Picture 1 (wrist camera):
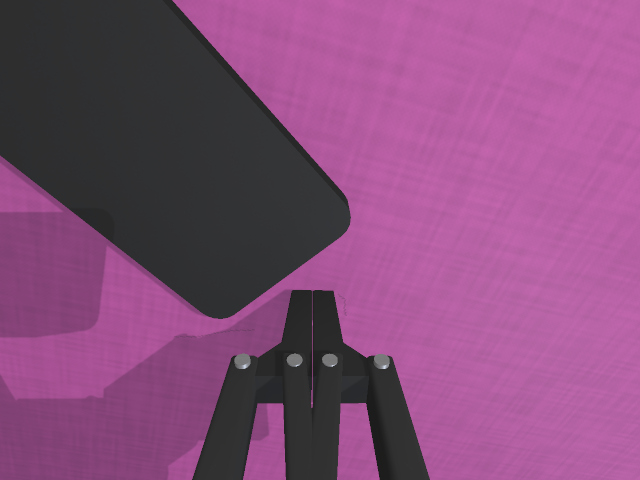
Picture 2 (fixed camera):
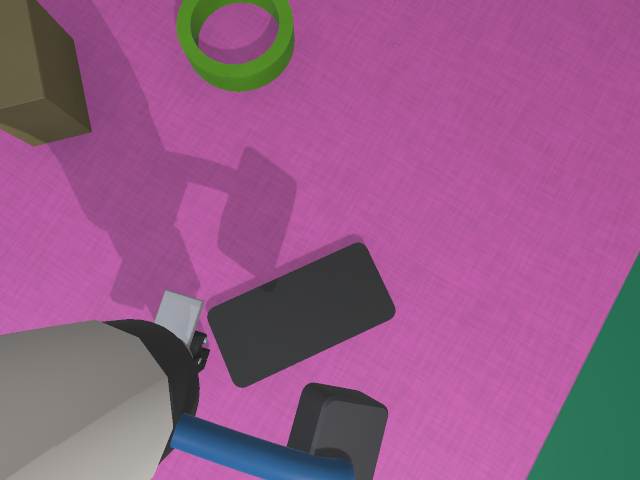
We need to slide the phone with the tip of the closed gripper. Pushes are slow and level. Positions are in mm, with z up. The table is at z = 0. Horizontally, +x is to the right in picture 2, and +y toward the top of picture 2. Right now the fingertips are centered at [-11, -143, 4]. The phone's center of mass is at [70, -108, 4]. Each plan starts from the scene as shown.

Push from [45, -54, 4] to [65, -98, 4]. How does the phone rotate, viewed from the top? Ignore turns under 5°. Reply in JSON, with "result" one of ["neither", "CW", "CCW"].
{"result": "neither"}

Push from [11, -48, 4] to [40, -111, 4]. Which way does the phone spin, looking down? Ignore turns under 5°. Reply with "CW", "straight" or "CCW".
CCW

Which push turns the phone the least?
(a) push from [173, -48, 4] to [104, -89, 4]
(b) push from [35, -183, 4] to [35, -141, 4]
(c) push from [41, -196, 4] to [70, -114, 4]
(a)

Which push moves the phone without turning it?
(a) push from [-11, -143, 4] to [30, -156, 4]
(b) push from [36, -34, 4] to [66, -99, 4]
(b)

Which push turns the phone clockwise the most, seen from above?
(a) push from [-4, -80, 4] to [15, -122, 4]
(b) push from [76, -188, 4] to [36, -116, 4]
(b)
